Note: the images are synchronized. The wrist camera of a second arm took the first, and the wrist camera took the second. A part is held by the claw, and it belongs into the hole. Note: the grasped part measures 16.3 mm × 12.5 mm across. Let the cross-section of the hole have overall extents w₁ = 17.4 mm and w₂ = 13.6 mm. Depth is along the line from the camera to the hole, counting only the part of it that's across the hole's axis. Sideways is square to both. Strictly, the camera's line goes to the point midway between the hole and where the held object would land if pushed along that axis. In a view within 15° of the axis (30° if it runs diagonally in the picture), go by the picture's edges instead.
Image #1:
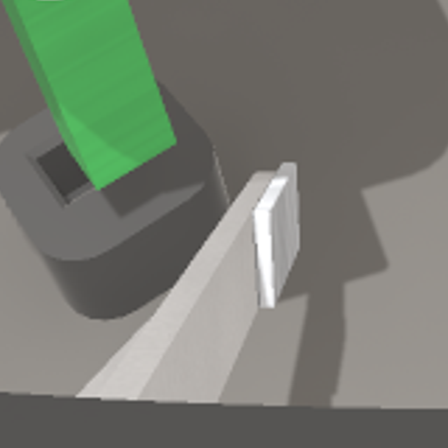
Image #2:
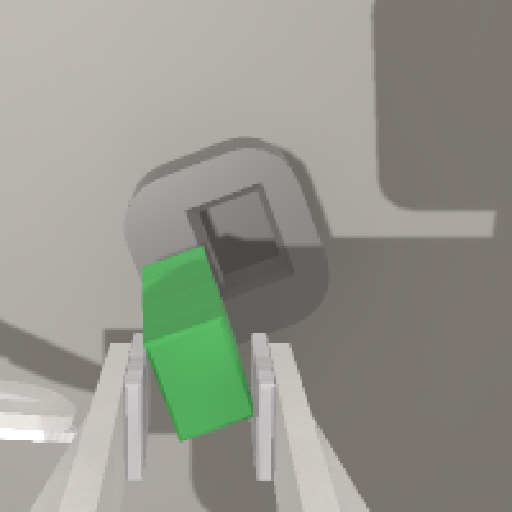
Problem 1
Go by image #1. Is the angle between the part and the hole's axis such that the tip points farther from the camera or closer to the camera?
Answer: closer
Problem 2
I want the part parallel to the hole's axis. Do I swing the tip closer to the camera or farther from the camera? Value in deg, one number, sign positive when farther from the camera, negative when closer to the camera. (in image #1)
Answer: 3
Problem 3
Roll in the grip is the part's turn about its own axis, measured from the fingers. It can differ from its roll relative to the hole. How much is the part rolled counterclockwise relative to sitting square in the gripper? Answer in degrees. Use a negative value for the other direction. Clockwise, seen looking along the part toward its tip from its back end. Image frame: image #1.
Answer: 19
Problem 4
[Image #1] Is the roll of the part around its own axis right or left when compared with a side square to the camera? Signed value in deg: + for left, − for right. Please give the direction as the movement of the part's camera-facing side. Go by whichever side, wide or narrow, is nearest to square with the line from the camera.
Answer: -11
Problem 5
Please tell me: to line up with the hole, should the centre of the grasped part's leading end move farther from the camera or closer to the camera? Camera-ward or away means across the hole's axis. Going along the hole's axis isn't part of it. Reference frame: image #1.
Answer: farther
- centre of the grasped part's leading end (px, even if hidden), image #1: [122, 147]
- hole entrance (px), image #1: [87, 152]
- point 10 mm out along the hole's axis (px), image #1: [73, 119]
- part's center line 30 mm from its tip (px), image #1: [73, 26]
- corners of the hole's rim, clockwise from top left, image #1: [33, 154], [109, 108], [143, 150], [65, 199]
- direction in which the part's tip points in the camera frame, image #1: [0.07, 0.66, 0.75]
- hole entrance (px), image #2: [240, 242]
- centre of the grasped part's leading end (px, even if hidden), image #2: [186, 294]
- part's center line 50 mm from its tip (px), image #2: [198, 363]
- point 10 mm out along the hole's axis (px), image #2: [242, 252]
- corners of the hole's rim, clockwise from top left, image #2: [194, 215], [257, 191], [286, 270], [224, 292]
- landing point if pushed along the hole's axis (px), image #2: [186, 280]
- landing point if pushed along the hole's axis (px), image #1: [137, 186]
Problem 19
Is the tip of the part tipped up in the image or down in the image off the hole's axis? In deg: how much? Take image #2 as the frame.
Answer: down, 1°
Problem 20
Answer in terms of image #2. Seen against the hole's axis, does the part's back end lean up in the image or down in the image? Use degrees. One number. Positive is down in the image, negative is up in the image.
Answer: -1
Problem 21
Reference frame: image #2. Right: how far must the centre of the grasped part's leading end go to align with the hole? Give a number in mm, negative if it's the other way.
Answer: 11
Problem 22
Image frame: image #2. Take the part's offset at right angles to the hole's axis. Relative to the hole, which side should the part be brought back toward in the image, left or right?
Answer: Right
